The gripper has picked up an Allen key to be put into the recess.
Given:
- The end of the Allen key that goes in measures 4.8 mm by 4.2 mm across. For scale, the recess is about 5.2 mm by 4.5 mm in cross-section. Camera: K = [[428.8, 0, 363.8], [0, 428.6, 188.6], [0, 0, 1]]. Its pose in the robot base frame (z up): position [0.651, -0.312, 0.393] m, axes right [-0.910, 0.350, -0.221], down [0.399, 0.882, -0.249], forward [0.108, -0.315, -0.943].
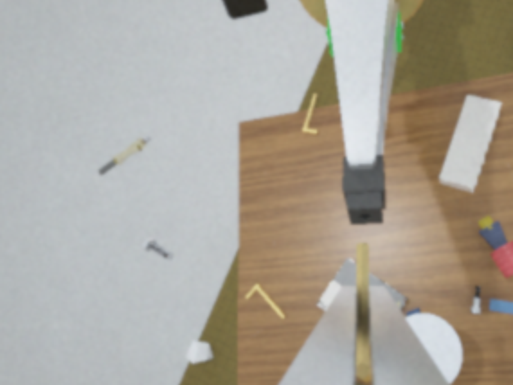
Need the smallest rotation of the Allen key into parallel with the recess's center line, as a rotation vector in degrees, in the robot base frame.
[3, -1, 1]
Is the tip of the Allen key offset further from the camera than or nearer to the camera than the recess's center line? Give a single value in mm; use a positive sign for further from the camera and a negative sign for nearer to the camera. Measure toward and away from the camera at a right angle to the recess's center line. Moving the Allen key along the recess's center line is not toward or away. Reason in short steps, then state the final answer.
Tip at (362, 244), recess at (365, 216)
Gap along the axis ≈ 16.0 mm
Pushed straight in, it lands at (362, 204)
Its miss has a component of 12.5 px nearer to the camera
Scale that way ≈ 1.23 px/mm
Offset = 12.5 / 1.23 = 10.2 mm
=> -10.2
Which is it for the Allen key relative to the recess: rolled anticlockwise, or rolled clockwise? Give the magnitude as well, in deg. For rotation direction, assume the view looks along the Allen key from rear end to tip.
Unclear from this view: somewhere between 43° clockwise and 18° anticlockwise. A closer look or another angle would help.
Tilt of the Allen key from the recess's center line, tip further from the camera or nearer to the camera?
nearer
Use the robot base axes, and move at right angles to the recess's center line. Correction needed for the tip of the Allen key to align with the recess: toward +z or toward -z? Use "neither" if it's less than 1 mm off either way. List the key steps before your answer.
Move to the right ≈ 1.2 mm, along [-0.92, 0.34, -0.22]
Move further from the camera ≈ 10.2 mm, along [0.29, 0.18, -0.94]
z: 1.2 × -0.22 + 10.2 × -0.94 = -9.9 mm
=> -z
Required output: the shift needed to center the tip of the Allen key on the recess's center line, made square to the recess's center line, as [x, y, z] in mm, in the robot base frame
[1.9, 2.2, -9.8]
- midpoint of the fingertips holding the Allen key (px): (362, 298)
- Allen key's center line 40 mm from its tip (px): (363, 367)
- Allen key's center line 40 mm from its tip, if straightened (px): (363, 366)
